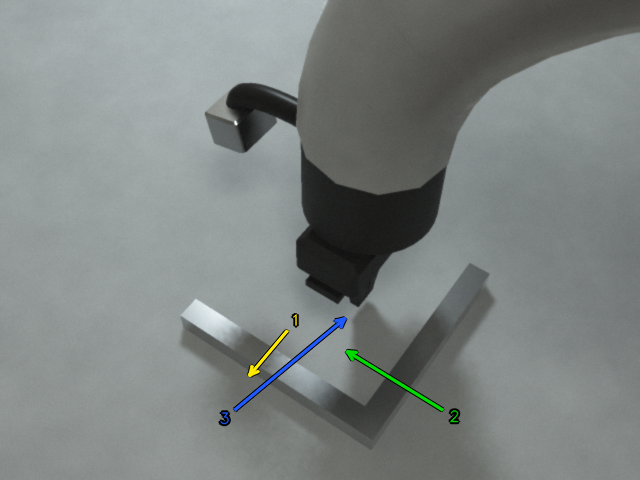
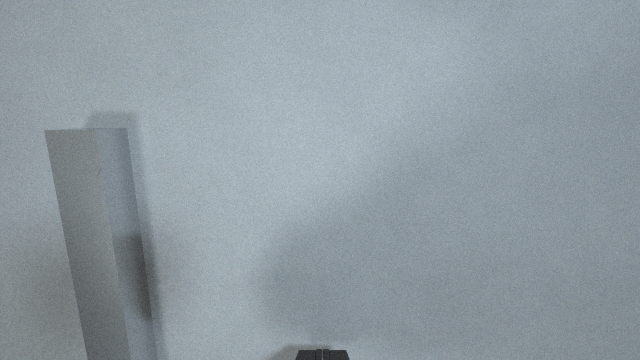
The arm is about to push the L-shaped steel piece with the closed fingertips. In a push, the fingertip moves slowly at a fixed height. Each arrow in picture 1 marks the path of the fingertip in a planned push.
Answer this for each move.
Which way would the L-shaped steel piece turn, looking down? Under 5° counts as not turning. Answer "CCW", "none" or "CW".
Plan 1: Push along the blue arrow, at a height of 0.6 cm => CW
